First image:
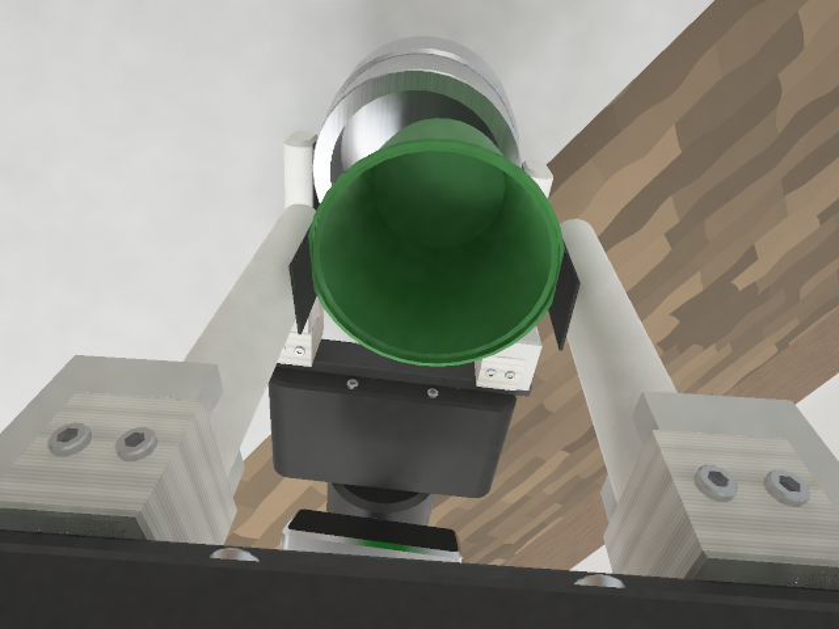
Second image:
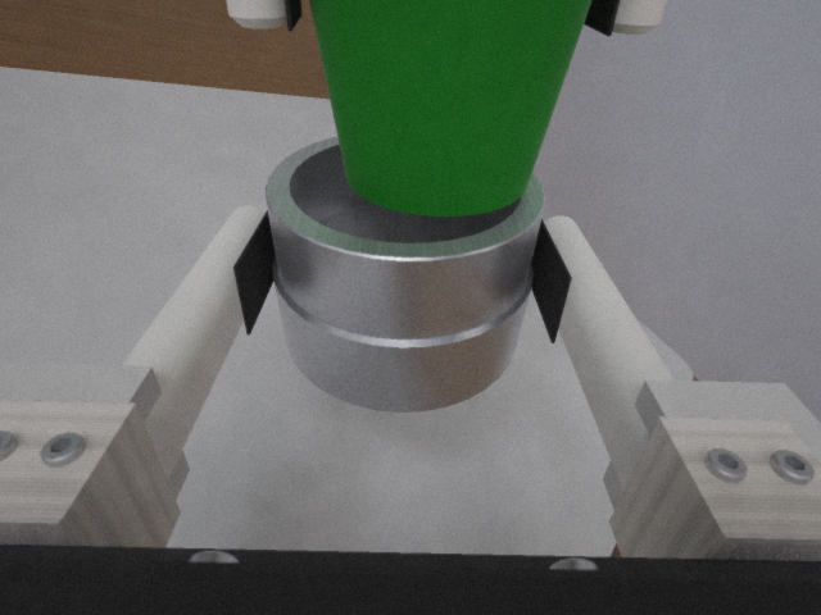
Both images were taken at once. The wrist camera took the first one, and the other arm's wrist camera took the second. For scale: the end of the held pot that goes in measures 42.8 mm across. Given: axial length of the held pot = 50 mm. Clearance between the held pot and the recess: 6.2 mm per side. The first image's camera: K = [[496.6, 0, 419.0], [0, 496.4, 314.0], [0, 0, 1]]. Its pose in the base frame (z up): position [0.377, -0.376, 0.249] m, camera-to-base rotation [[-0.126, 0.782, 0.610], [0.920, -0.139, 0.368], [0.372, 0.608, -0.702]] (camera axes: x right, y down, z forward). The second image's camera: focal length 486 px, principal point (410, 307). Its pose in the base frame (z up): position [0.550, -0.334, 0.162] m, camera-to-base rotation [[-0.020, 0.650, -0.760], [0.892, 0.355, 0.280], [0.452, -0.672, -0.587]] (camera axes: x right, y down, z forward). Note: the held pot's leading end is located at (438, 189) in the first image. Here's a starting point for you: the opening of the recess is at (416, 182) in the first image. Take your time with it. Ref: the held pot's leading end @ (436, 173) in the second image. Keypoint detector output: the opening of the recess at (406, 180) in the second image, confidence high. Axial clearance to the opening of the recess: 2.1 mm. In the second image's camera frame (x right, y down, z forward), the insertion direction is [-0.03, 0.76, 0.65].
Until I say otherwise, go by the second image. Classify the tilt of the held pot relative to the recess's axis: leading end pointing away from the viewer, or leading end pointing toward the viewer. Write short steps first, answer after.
If it were straight, the held pot would be seen about 65° from end-on
It's seen about 67° from end-on
Its rear end leans 67 - 65 = 2° away from the viewer, so its leading end points toward the viewer
So: toward
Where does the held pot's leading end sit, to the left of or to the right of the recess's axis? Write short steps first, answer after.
Leading end at (436, 173), recess at (406, 180)
Gap along the axis ≈ 2.1 mm
Pushed straight in, it lands at (436, 181)
Its miss has a component of 29.9 px to the right
Scale that way ≈ 4.16 px/mm
Offset = 29.9 / 4.16 = 7.2 mm
So: right
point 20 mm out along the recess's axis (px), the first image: (412, 210)
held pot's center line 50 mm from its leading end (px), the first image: (433, 270)
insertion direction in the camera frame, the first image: [0.05, -0.61, 0.79]
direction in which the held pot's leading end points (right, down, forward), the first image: [0.05, -0.58, 0.81]
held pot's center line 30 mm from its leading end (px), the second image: (445, 30)
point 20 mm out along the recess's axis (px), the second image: (408, 93)
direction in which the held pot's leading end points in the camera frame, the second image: [-0.03, 0.78, 0.62]
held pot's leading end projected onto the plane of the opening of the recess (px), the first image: (438, 186)
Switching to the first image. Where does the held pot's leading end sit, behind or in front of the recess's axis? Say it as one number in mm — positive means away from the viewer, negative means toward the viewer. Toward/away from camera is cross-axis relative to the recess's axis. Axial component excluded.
+0.4
